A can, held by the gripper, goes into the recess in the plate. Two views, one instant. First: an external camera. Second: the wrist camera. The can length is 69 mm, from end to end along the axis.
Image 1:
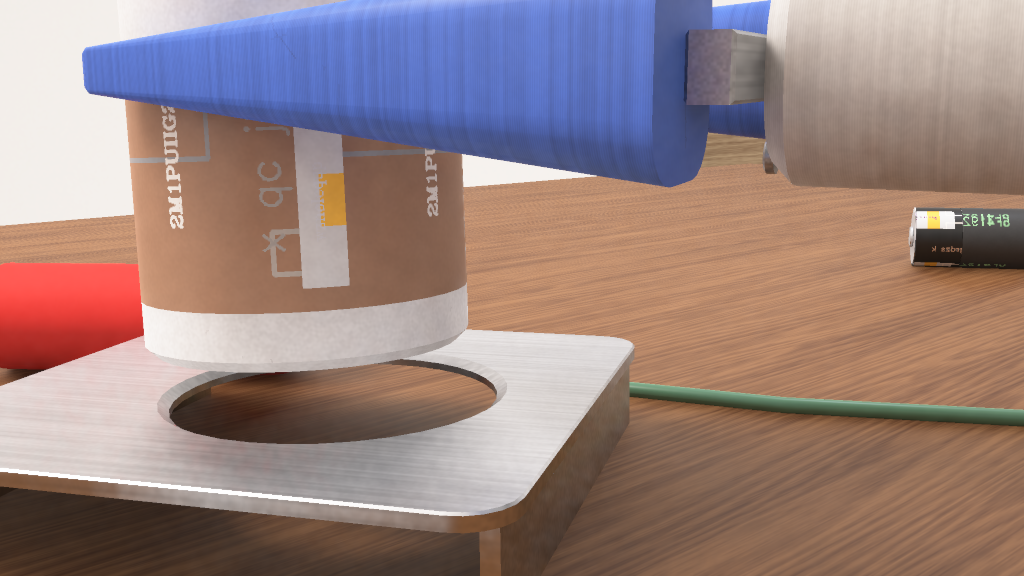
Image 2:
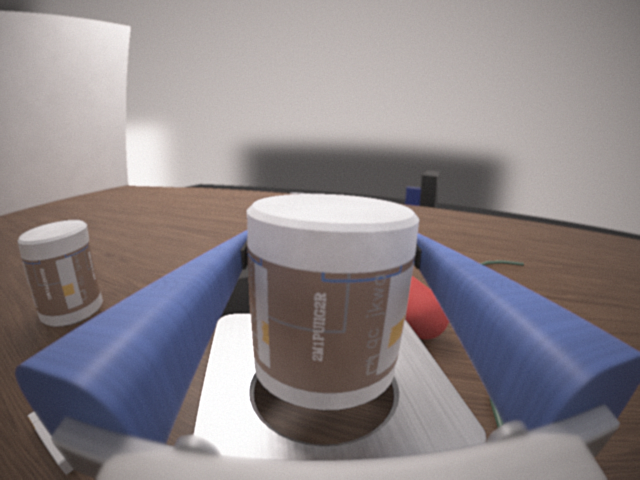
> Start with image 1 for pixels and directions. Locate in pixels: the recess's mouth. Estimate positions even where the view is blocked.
(336, 389)

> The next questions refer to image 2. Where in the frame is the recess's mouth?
(324, 386)

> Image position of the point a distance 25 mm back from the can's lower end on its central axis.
(327, 314)

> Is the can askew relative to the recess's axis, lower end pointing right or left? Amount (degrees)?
1 degree left

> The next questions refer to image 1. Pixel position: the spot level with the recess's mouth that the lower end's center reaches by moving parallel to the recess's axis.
(313, 386)

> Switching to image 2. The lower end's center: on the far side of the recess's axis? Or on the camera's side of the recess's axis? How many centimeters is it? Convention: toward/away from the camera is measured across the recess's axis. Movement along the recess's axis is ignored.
0.53 cm to the far side

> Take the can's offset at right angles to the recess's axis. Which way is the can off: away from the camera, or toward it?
away

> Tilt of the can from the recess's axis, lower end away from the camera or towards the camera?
towards

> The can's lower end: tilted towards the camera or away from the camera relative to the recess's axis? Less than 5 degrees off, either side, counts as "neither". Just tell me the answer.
neither

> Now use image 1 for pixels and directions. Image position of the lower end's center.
(311, 340)

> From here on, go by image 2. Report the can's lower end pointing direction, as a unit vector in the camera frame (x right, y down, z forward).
[-0.04, 0.96, 0.27]

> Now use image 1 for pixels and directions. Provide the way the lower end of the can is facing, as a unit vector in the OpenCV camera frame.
[0.03, 0.99, 0.14]

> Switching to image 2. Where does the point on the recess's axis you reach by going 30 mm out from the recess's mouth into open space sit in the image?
(326, 331)

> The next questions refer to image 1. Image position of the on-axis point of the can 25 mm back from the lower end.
(303, 211)

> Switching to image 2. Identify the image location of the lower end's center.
(324, 363)

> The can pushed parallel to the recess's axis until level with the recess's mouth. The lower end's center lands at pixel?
(323, 378)

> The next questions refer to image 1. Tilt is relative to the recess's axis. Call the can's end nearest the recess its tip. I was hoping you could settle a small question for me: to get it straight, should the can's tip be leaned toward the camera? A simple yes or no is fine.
No

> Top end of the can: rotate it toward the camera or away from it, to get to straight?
Toward
